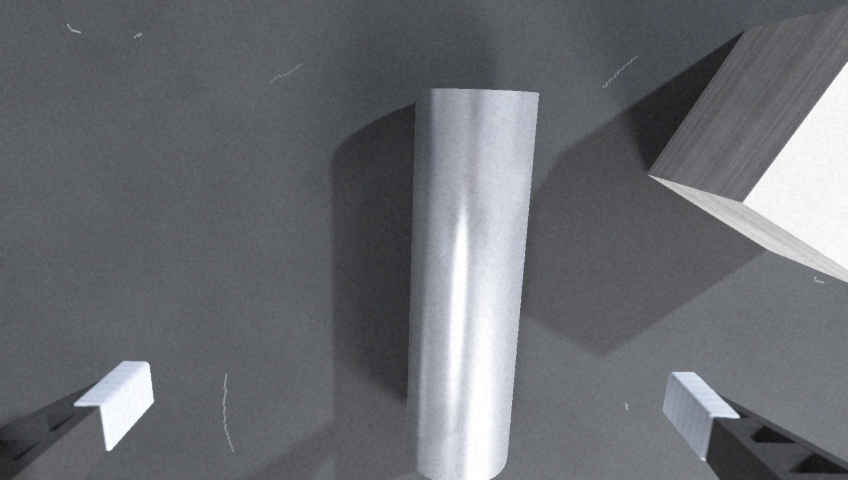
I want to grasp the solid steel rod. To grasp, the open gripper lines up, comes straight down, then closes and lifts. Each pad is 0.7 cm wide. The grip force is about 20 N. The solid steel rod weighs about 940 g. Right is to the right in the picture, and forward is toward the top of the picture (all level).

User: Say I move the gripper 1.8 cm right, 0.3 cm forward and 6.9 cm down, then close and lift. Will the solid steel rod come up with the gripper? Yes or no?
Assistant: Yes

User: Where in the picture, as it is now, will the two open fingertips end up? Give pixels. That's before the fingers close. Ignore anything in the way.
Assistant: (305, 266) and (623, 273)

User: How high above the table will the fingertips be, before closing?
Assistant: 0.7 cm

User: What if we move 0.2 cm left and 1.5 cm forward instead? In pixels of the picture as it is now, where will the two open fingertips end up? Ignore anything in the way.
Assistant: (132, 317) and (662, 329)

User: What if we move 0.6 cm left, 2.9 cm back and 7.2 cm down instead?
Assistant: (245, 351) and (545, 357)

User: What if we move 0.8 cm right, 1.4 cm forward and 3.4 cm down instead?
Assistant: (240, 267) and (643, 276)

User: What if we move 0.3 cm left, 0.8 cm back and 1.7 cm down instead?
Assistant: (176, 375) and (615, 384)

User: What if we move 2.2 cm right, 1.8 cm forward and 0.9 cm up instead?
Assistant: (232, 319) and (811, 331)

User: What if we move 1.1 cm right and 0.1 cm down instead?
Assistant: (208, 379) and (714, 389)

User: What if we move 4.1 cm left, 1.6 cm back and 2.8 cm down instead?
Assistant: (58, 381) and (460, 388)
